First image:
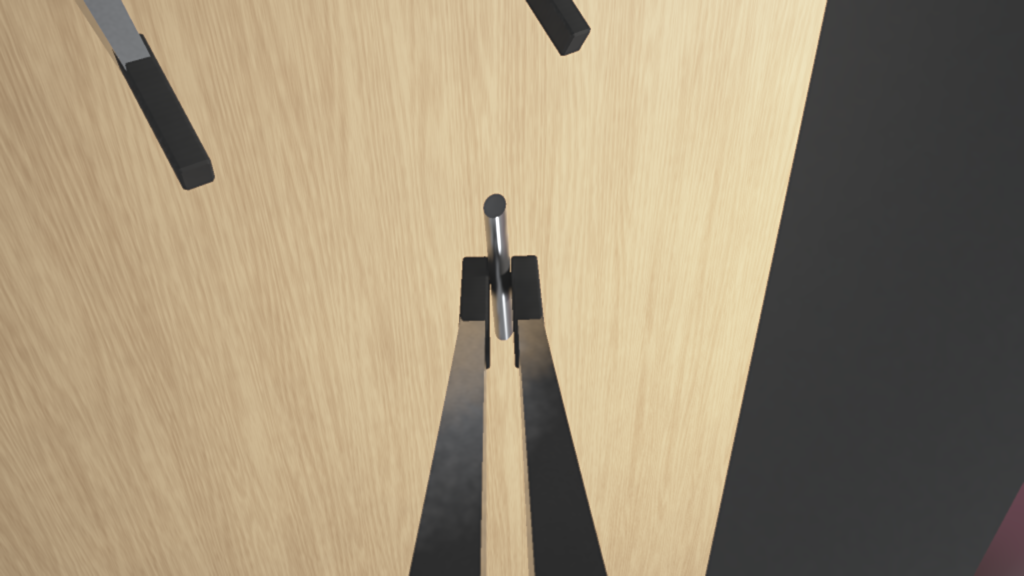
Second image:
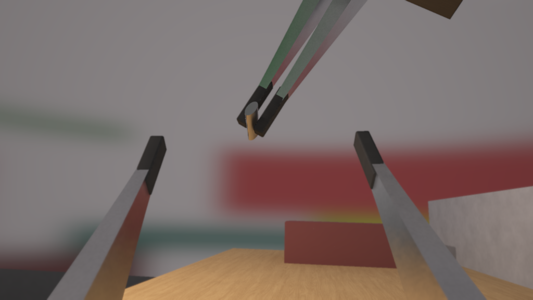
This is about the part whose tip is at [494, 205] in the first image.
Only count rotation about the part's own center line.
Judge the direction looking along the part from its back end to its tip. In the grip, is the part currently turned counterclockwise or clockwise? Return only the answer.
Counterclockwise
